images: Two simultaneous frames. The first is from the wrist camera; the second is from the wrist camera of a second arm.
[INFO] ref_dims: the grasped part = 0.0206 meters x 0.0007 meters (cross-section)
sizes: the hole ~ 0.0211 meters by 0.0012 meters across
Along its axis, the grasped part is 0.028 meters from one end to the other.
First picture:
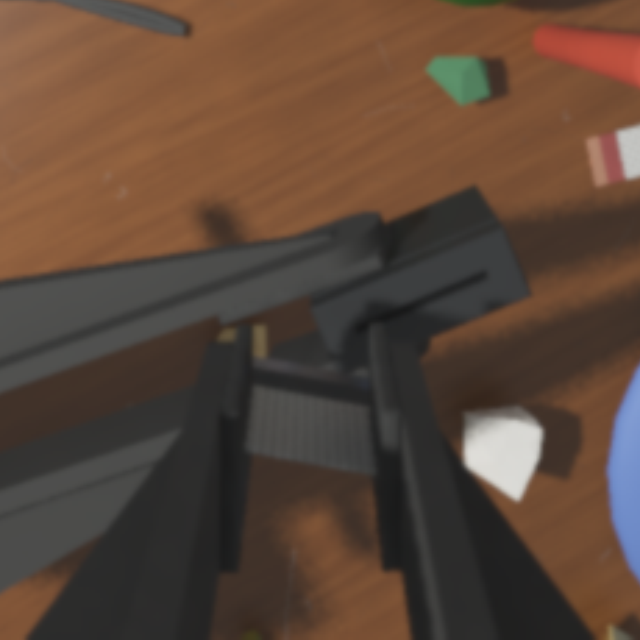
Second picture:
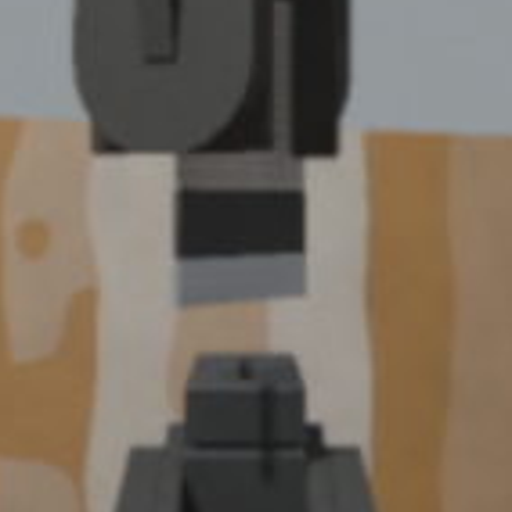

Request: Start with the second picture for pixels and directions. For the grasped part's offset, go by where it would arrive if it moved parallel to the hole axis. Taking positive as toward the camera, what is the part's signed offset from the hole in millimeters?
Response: +17.8 mm
